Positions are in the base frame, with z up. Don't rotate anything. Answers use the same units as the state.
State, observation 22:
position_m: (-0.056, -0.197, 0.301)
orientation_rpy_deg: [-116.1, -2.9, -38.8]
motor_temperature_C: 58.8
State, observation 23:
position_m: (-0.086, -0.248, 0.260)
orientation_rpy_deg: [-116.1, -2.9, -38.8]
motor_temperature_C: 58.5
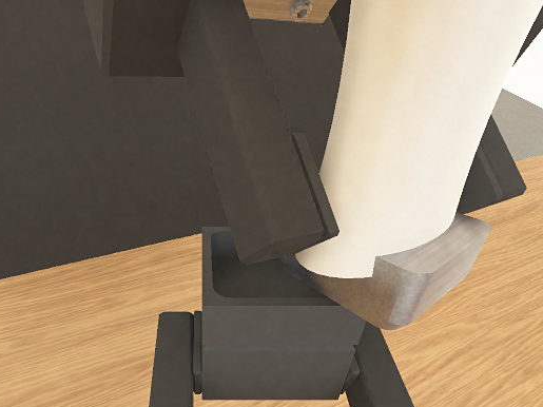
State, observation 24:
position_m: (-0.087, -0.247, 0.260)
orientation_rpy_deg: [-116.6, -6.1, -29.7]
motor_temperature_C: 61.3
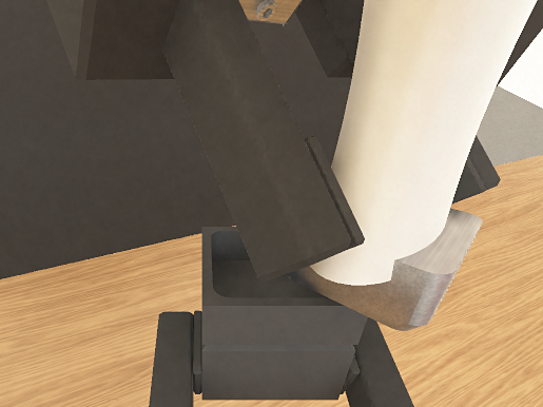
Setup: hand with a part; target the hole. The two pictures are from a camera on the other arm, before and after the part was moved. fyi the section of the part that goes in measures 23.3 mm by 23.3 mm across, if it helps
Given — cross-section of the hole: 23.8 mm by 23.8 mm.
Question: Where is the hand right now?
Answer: (-0.087, -0.247, 0.260)
